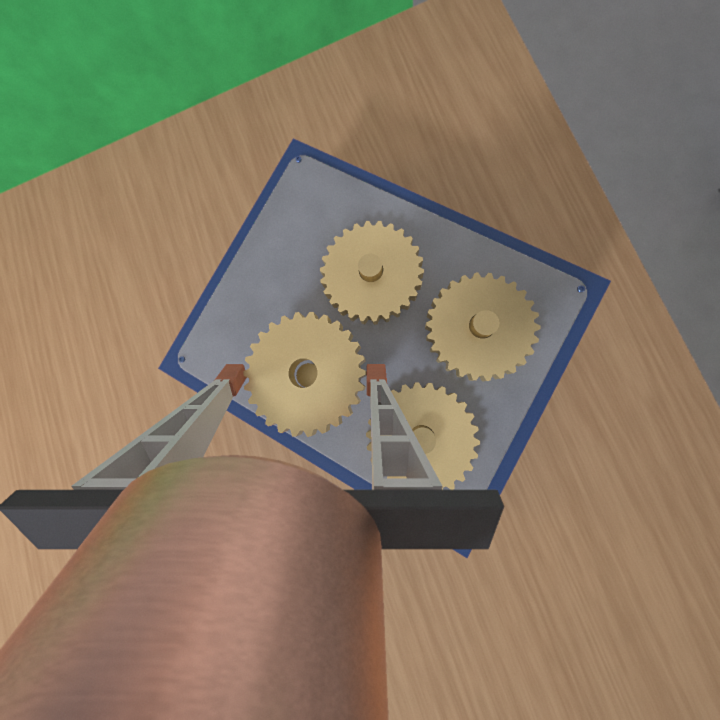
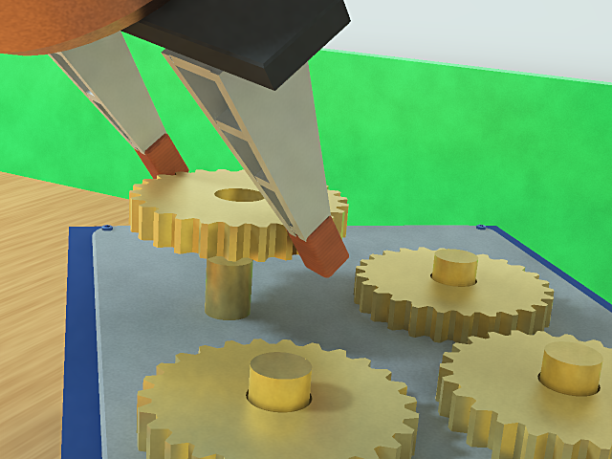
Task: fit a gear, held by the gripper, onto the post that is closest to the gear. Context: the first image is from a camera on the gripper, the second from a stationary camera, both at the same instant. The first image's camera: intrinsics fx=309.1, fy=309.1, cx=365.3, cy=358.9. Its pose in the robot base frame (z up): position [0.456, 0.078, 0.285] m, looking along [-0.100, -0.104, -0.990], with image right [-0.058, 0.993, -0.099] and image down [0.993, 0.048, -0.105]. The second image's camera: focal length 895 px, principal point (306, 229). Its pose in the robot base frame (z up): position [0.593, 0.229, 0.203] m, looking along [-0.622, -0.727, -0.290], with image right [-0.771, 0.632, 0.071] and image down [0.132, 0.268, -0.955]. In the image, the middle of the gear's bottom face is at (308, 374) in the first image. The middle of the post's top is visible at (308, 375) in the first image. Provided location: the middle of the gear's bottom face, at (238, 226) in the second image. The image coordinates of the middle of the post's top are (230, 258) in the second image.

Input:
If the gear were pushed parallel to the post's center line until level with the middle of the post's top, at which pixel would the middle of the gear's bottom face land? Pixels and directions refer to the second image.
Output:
(236, 261)
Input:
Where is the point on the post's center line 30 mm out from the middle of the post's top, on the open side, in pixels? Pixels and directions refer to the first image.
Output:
(289, 371)
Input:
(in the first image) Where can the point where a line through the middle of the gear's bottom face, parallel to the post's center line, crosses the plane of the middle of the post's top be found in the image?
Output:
(313, 375)
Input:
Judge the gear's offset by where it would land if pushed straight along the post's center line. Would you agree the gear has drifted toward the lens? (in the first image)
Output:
Yes
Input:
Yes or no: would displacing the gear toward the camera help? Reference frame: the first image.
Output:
No
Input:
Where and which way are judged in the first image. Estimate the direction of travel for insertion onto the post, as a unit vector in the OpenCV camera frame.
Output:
[0.10, 0.11, 0.99]
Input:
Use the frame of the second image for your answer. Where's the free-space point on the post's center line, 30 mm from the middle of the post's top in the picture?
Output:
(234, 157)
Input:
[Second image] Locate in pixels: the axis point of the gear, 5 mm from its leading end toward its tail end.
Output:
(239, 209)
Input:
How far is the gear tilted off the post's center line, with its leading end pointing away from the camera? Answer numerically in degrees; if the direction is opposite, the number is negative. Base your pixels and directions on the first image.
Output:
0
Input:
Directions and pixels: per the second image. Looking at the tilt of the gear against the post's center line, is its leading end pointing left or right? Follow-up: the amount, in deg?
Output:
0 degrees
